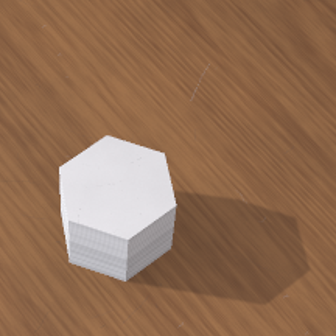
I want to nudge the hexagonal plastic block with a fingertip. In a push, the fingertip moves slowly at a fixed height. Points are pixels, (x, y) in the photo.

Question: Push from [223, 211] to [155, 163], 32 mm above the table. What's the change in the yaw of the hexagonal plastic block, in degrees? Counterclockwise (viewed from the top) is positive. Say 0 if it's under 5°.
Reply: 21

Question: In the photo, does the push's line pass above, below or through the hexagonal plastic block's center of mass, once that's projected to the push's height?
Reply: Above it

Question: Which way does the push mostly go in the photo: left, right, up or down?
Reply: left
